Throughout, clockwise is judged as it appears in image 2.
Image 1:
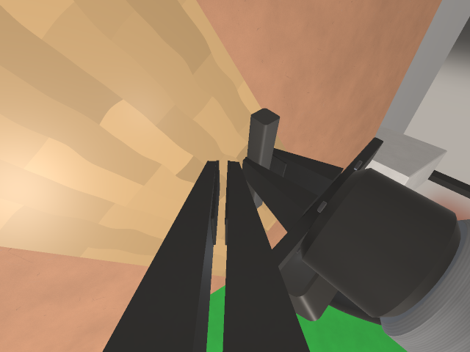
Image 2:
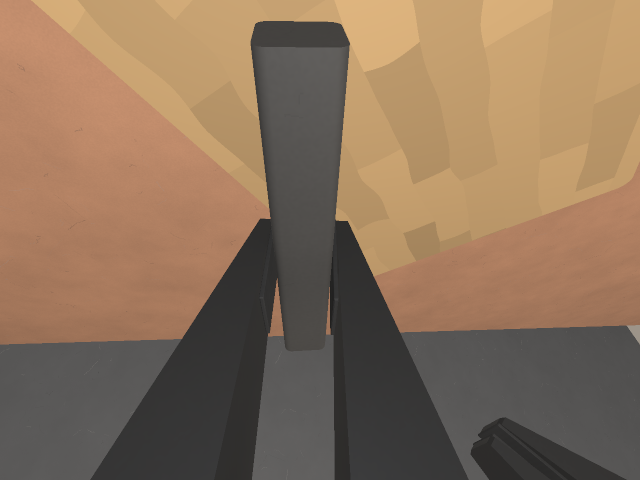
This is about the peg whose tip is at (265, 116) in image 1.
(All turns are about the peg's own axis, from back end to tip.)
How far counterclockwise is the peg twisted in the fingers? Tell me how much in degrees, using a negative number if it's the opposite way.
4.7
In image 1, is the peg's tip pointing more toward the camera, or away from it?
toward
